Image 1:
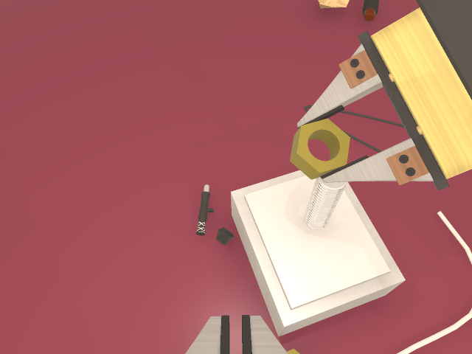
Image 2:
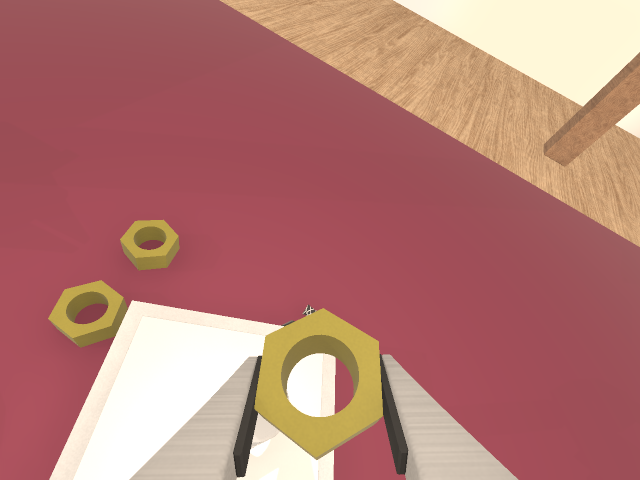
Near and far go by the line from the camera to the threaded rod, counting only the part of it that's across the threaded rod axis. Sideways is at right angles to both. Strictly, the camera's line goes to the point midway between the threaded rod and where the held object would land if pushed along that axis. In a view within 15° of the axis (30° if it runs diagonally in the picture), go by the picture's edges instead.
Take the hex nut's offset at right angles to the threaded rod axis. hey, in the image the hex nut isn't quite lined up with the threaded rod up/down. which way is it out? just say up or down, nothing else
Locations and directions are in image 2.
up
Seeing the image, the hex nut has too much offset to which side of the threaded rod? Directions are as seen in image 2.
The right
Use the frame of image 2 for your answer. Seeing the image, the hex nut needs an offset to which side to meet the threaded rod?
The left
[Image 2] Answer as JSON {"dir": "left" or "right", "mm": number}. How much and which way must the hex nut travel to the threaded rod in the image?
{"dir": "left", "mm": 17.6}
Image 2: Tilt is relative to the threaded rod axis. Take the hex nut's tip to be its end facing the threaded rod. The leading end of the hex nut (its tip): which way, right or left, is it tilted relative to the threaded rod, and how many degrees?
Right, 18°
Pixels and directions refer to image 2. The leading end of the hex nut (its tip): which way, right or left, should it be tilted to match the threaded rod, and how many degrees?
Left, 18°
